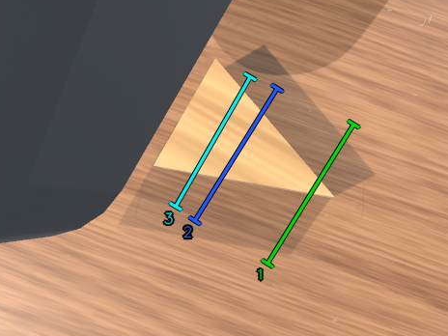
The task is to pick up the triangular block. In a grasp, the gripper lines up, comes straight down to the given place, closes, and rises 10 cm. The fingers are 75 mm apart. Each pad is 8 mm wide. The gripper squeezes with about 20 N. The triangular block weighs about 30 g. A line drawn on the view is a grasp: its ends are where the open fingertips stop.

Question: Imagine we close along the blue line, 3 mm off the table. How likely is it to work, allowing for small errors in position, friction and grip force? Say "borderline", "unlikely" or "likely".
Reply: likely
